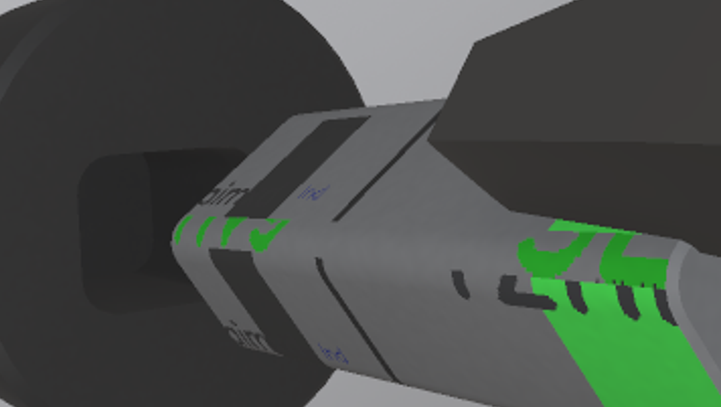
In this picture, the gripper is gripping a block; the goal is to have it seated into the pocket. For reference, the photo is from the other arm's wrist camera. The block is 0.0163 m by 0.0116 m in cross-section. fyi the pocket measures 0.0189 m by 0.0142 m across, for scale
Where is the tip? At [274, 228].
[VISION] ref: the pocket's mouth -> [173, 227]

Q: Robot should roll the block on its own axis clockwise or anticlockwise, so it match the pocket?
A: clockwise
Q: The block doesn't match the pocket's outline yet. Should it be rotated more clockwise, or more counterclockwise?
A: It should be rotated more clockwise.
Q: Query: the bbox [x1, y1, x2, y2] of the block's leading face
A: [158, 103, 379, 359]
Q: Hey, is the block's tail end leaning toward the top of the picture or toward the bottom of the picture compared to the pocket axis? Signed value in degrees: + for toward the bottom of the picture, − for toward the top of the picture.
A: -2
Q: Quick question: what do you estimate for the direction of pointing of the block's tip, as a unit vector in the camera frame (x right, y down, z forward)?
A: [-0.44, 0.09, 0.90]
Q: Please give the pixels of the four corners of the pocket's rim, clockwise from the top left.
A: [75, 157], [254, 143], [263, 292], [84, 320]
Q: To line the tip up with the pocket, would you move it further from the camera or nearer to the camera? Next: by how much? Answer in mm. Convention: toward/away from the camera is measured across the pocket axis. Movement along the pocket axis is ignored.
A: Further, 1.6 mm
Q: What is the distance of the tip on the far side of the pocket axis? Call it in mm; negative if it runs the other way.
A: -1.6
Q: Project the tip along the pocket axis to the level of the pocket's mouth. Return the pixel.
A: [159, 214]
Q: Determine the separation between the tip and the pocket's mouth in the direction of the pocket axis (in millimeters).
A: 18.2 mm
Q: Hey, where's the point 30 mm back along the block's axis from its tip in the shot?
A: [600, 245]
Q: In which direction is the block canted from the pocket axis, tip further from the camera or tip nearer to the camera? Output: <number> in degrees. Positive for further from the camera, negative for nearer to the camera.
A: +2
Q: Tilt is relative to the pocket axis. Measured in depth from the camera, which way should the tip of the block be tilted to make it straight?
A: Toward the camera
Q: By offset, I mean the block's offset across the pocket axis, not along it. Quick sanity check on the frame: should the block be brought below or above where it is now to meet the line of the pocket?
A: Below
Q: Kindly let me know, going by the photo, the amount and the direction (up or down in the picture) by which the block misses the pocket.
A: Up, 1.0 mm
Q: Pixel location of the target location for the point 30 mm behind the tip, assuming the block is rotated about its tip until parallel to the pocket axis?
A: [610, 267]
